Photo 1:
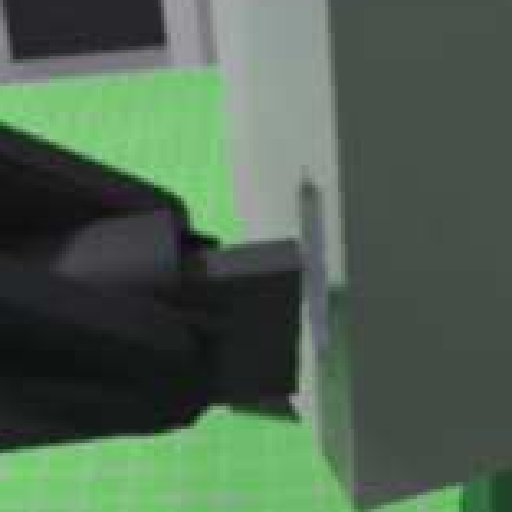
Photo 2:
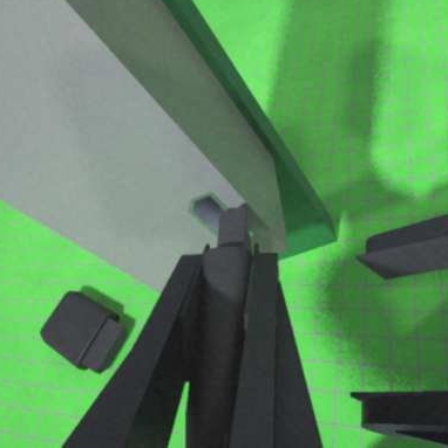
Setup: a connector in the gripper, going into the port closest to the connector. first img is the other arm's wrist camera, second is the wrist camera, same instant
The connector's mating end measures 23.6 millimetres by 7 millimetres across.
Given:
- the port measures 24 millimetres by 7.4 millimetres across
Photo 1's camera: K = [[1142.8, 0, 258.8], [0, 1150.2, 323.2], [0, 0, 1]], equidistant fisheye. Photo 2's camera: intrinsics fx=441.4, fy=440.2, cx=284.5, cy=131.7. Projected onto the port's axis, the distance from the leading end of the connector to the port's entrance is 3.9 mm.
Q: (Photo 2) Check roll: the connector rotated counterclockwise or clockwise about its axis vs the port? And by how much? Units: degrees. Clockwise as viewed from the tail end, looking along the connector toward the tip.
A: clockwise, 21°
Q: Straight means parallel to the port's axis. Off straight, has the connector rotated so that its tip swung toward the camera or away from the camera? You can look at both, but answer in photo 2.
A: Toward the camera
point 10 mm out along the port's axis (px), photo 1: [232, 293]
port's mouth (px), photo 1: [314, 274]
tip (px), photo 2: [236, 229]
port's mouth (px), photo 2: [219, 220]
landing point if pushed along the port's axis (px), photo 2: [235, 217]
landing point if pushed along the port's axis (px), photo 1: [328, 303]
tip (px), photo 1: [296, 311]
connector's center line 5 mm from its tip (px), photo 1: [252, 316]
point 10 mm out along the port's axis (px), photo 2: [220, 252]
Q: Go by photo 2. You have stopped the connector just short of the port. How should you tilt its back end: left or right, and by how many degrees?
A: Right, 8°
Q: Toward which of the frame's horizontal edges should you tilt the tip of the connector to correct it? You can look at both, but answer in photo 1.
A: Toward the top edge
